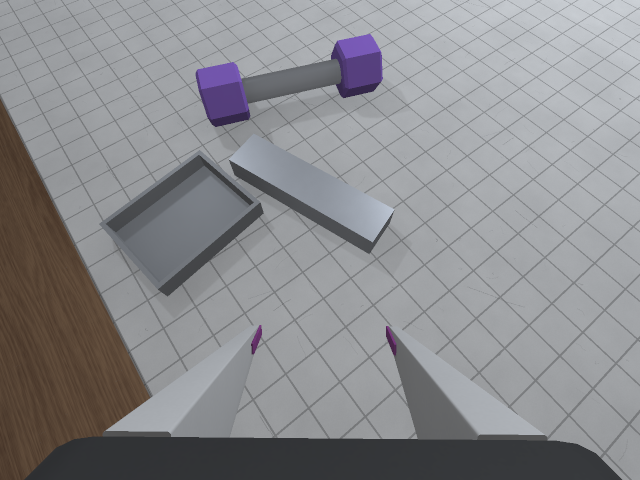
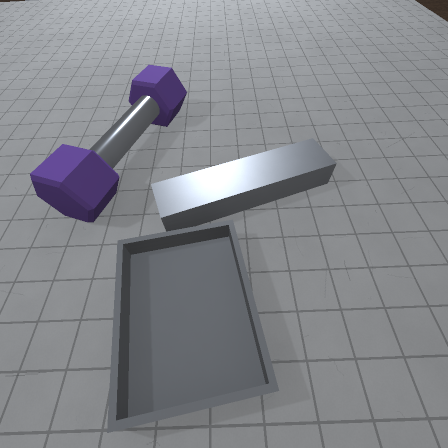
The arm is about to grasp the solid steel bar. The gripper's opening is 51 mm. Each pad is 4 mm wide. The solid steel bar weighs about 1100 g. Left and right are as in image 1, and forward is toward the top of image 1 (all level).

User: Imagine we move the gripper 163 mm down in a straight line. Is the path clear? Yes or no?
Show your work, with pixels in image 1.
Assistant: Path of the gripper's tip: (323, 330) to (323, 370)
Height above the table: 135 mm to -27 mm
After 134 mm, a finger hits the table at (358, 369).
Answer: No
